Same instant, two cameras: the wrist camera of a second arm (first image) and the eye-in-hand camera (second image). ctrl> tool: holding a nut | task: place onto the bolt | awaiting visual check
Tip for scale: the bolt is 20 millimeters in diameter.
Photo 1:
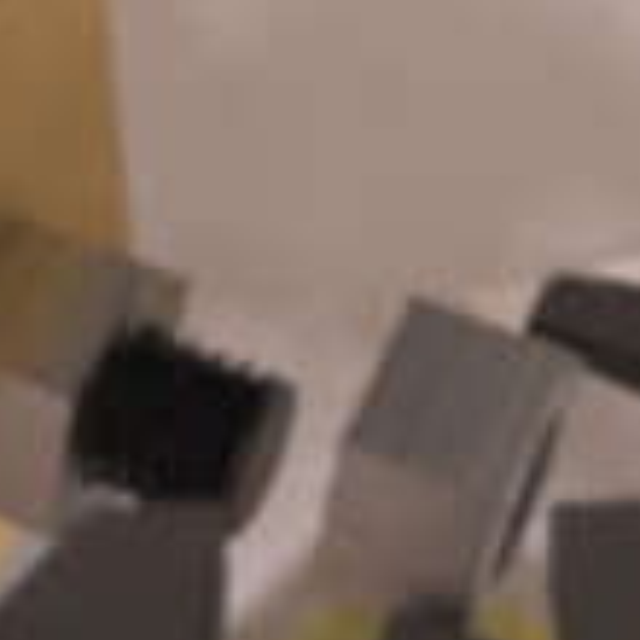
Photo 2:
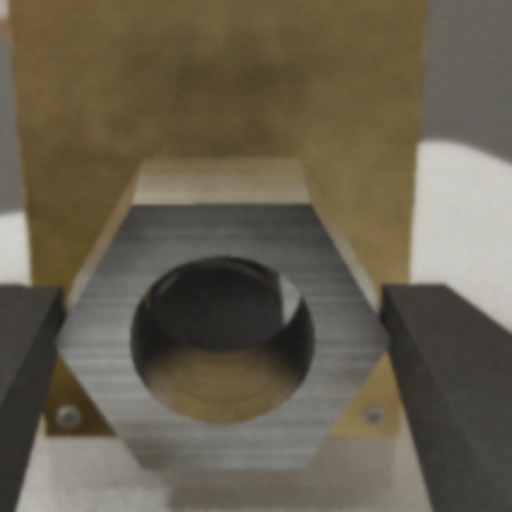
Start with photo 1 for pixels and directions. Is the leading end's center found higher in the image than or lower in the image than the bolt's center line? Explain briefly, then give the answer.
Leading end at (374, 444), bolt at (265, 462)
Gap along the axis ≈ 12.4 mm
Pushed straight on, it lands at (267, 401)
Its miss has a component of 57.3 px toward the top of the picture
Scale that way ≈ 9.21 px/mm
Offset = 57.3 / 9.21 = 6.2 mm
Answer: higher
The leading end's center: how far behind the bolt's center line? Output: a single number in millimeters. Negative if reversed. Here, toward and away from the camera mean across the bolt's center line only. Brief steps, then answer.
Photo 1: leading end at (374, 444), bolt at (265, 462)
Photo 2: leading end at (221, 280), bolt at (216, 324)
Let g be the gap along the axis, d the offset away from photo 1's camera, and s the offset downward in photo 1
s ≈ -6.2 mm
In photo 1 it looks 10.0 mm out along the axis: 0.98 g + 0.19 d = 10.0
In photo 2 it looks -5.5 mm out along the axis: 0.47 g + 0.79 d + 0.39 s = -5.5
Solving: g = 12.4 mm, d = -11.3 mm
Answer: -11.3
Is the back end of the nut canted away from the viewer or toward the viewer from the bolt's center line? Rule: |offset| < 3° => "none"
none
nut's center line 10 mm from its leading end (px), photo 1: (463, 477)
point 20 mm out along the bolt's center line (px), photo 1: (431, 529)
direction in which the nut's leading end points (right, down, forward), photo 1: [-0.92, -0.33, 0.21]
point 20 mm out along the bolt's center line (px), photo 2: (216, 401)
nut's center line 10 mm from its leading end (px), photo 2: (222, 314)
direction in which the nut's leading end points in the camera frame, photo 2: [0.01, -0.32, 0.95]
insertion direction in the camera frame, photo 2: [0.01, -0.35, 0.94]
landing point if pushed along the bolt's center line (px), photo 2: (221, 241)
